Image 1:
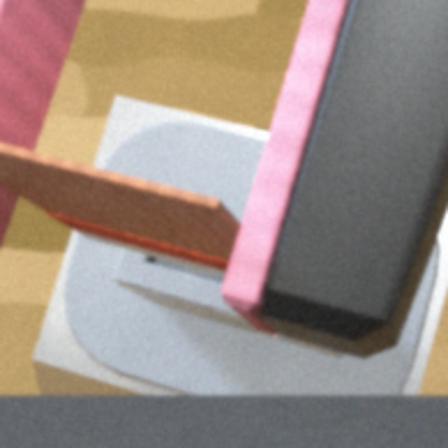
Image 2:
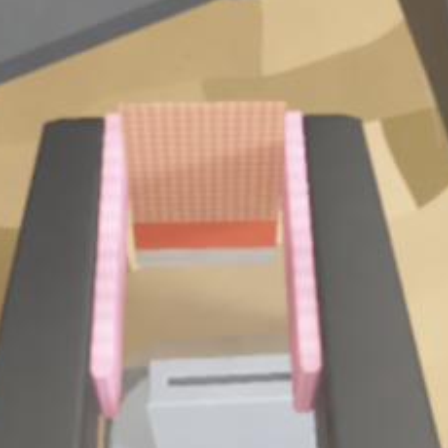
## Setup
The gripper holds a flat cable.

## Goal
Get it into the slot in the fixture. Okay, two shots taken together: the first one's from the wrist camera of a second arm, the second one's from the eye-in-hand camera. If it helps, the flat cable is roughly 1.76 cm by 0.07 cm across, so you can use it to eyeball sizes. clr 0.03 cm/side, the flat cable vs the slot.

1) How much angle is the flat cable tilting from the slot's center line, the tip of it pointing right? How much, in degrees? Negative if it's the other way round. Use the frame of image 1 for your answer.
3
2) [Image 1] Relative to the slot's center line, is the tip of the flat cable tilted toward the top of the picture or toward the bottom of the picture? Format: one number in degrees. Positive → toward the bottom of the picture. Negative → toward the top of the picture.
1
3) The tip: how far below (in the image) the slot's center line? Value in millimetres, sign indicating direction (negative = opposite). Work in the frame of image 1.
2.5
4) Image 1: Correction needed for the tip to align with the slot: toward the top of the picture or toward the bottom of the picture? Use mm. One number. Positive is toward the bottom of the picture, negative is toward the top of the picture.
-2.5
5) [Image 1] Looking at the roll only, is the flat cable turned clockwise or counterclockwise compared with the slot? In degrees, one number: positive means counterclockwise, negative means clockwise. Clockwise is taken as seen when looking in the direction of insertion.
0
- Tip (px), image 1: (191, 262)
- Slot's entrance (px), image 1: (229, 278)
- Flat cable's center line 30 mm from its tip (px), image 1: (63, 169)
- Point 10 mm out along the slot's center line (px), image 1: (214, 264)
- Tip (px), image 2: (205, 263)
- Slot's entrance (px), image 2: (230, 377)
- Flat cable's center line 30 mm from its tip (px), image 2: (203, 115)
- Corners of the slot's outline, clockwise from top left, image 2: (167, 376), (292, 370), (292, 379), (167, 385)
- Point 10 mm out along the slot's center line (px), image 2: (227, 345)
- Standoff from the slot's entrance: 28.6 mm
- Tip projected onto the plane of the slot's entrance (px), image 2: (217, 365)
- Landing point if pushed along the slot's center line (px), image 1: (240, 302)
